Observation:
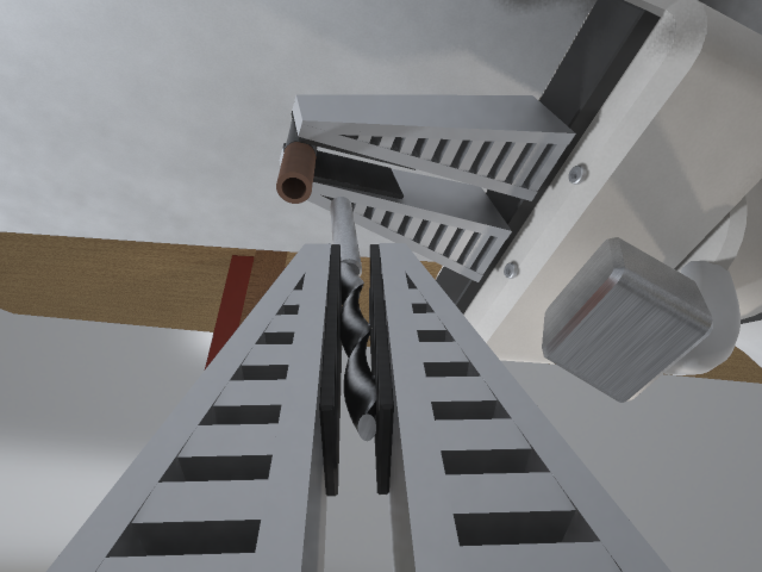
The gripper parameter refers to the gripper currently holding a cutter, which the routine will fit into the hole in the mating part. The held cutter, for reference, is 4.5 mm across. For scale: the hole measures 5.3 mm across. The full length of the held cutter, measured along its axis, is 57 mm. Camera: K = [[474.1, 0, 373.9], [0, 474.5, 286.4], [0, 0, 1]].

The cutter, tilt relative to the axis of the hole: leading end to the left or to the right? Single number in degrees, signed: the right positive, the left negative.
-3
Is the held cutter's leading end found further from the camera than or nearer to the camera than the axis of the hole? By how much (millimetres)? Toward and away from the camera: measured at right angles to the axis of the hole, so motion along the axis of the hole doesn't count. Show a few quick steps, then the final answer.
Leading end at (340, 205), hole at (294, 188)
Gap along the axis ≈ 7.6 mm
Pushed straight in, it lands at (341, 187)
Its miss has a component of 7.2 px nearer to the camera
Scale that way ≈ 4.07 px/mm
Offset = 7.2 / 4.07 = 1.8 mm
So: nearer, 1.8 mm
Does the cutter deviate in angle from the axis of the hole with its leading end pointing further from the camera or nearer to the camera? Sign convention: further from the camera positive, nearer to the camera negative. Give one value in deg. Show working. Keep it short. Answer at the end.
Leading end at (340, 205)
50 mm back along its center line: (361, 381)
If it were straight, that would be at (334, 414)
The difference has a component of 31.9 px nearer to the camera
At about 4.97 px/mm, that's 31.9 / 4.97 = 6.4 mm
Its rear end leans asin(6.4 / 50) = 7° that way, so its leading end points further from the camera
So: 7
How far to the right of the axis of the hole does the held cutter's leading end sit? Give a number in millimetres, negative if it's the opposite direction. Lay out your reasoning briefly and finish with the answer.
Leading end at (340, 205), hole at (294, 188)
Gap along the axis ≈ 7.6 mm
Pushed straight in, it lands at (341, 187)
Its miss has a component of 47.0 px to the right
Scale that way ≈ 4.64 px/mm
Offset = 47.0 / 4.64 = 10.1 mm
So: 10.1
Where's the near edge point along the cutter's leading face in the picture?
(341, 197)
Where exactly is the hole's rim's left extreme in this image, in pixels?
(281, 186)
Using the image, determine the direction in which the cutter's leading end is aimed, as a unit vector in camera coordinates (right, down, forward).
[-0.11, -0.56, 0.82]
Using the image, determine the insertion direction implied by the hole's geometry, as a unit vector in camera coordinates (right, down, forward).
[-0.04, -0.66, 0.75]
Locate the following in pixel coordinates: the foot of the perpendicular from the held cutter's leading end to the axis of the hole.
(290, 206)
